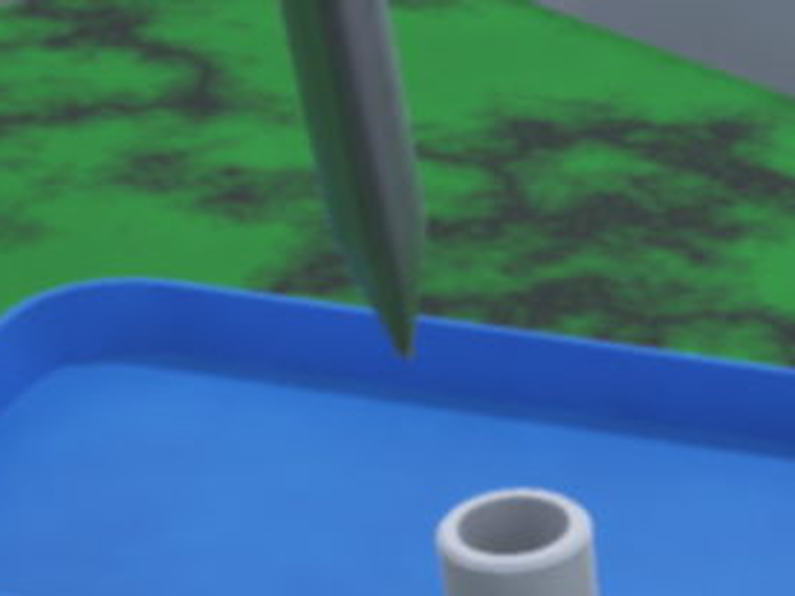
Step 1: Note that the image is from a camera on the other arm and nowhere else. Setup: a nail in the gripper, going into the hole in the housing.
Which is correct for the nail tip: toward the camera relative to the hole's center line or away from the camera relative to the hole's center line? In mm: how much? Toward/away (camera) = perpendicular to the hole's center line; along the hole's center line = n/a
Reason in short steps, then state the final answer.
Tip at [405, 356], hole at [513, 525]
Gap along the axis ≈ 11.2 mm
Pushed straight in, it lands at [431, 519]
Its miss has a component of 15.0 px away from the camera
Scale that way ≈ 8.11 px/mm
Offset = 15.0 / 8.11 = 1.8 mm
Final answer: away, 1.8 mm
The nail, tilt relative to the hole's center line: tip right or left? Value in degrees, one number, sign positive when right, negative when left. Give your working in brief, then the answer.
Tip at [405, 356]
10 mm back along its center line: [371, 191]
If it were straight, that would be at [379, 190]
The difference has a component of 8.3 px left
At about 18.32 px/mm, that's 8.3 / 18.32 = 0.5 mm
Its back end leans asin(0.5 / 10) = 3° that way, so its tip points right
Final answer: 3
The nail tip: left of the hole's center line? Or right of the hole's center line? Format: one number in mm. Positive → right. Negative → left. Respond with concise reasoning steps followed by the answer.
Tip at [405, 356], hole at [513, 525]
Gap along the axis ≈ 11.2 mm
Pushed straight in, it lands at [431, 519]
Its miss has a component of 80.7 px left
Scale that way ≈ 16.01 px/mm
Offset = 80.7 / 16.01 = 5.0 mm
Final answer: -5.0
